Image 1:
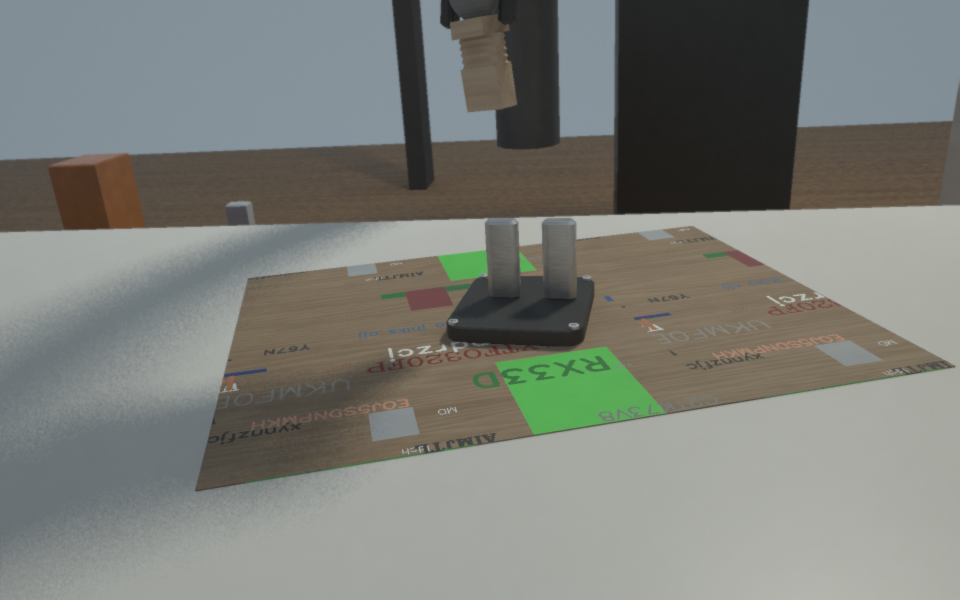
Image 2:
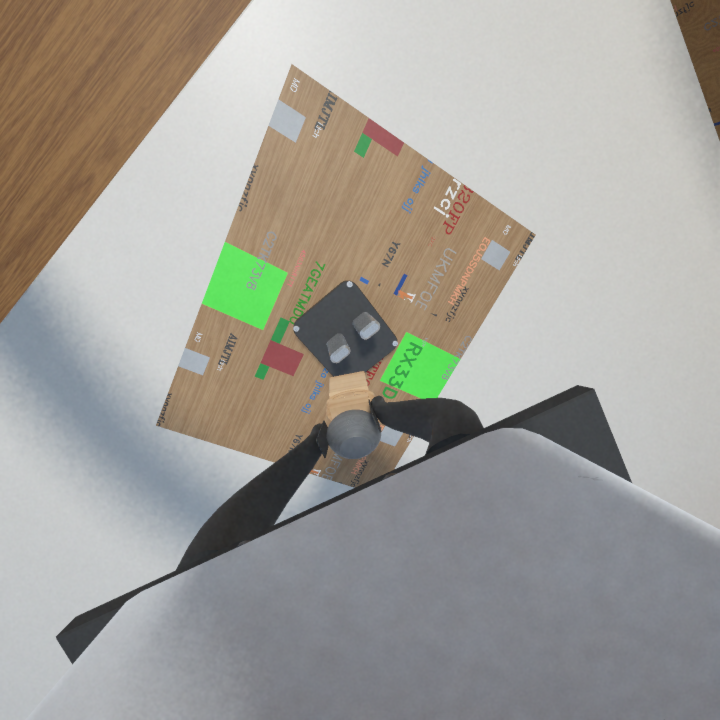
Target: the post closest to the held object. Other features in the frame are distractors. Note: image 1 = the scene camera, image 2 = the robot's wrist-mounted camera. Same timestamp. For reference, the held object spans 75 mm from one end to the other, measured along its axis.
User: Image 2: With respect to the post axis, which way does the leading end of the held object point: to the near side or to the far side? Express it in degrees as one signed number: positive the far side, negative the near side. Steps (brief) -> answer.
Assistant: If it were straight, the held object would be seen about 24° from end-on
It's seen about 26° from end-on
Its rear end leans 26 - 24 = 2° to the far side, so its leading end points to the near side
Answer: -2
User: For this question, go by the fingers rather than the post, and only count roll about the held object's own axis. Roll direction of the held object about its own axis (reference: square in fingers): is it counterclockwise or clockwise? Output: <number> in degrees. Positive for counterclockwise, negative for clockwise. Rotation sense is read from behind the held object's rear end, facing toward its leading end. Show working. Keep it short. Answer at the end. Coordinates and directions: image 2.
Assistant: Across its leading end, its midline runs from (331, 387) to (366, 380)
Square in the fingers, that would run from (332, 390) to (364, 376)
So it's rolled about 14° clockwise
Answer: -14
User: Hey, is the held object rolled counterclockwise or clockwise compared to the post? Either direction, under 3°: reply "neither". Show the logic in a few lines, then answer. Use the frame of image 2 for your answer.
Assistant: Across its leading end, its midline runs from (331, 387) to (366, 380)
Matched to the post, that would run from (334, 393) to (362, 373)
So it's rolled about 27° clockwise
Answer: clockwise
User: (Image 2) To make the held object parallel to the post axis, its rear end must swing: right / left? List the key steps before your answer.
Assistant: Leading end at (348, 383)
50 mm back along its center line: (352, 421)
If it were straight, that would be at (360, 416)
The difference has a component of 8.9 px left
At about 1.72 px/mm, that's 8.9 / 1.72 = 5.2 mm
Its rear end leans asin(5.2 / 50) = 6° that way, so its leading end points right
Answer: right
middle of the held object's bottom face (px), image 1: (492, 108)
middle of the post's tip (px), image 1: (501, 219)
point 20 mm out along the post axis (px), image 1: (499, 186)
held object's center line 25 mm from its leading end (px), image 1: (485, 63)
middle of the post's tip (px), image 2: (340, 354)
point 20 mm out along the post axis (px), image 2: (343, 361)
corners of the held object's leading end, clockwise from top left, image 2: (328, 377), (364, 370), (367, 389), (333, 396)
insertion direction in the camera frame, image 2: [-0.16, -0.33, 0.93]
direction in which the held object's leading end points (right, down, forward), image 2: [-0.08, -0.40, 0.91]
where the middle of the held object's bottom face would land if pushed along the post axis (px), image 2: (338, 356)
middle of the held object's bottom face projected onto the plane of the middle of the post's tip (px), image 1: (497, 219)
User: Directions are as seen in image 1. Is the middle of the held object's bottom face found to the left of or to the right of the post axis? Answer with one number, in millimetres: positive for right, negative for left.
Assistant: -2.2
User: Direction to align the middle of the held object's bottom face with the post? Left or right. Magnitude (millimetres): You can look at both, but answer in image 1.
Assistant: right, 2.2 mm
